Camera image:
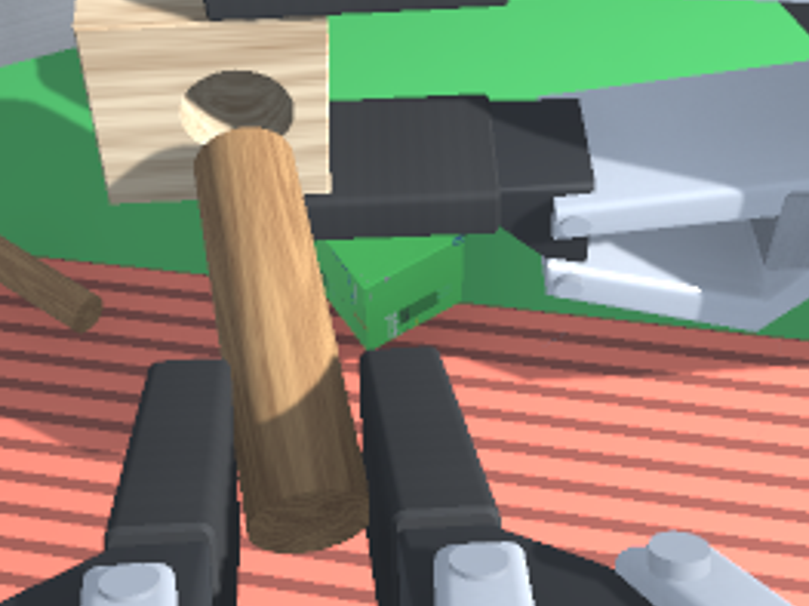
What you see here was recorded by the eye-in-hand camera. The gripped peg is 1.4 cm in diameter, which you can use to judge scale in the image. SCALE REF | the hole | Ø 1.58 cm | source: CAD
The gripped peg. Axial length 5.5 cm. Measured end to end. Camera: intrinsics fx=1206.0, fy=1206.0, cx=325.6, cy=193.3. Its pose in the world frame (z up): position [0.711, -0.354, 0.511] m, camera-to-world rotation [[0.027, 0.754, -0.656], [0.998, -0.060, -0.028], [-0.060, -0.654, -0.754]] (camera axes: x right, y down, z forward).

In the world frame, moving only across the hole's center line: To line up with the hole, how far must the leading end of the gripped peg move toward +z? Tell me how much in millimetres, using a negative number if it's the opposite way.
5

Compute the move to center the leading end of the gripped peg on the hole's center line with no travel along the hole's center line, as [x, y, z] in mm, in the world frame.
[-0.2, -0.3, 5.1]

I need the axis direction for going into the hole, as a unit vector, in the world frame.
[-1.00, -0.03, -0.03]

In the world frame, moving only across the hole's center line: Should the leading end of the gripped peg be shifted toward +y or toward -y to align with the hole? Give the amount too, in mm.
0 mm

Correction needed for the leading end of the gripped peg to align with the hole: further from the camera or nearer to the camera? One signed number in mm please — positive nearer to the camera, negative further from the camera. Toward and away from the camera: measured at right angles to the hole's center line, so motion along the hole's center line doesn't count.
5

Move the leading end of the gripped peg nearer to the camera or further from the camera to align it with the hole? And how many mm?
5 mm nearer

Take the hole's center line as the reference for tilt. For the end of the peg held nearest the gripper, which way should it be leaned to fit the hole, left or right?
left

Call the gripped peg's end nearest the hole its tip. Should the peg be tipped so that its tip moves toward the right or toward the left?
Its tip should move toward the right.

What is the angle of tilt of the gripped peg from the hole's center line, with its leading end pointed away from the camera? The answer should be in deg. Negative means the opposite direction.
0

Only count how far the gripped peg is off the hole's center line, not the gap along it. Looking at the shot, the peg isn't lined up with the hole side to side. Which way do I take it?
Left
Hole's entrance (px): (237, 113)
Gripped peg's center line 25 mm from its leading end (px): (270, 306)
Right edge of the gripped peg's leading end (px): (293, 158)
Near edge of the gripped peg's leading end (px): (243, 127)
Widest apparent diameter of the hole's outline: 114 px
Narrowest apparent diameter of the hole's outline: 83 px
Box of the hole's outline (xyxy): [179, 70, 294, 153]
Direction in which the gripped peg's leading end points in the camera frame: [-0.18, -0.73, 0.66]
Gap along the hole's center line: 5 mm
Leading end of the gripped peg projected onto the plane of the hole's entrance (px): (243, 139)
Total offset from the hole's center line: 5 mm
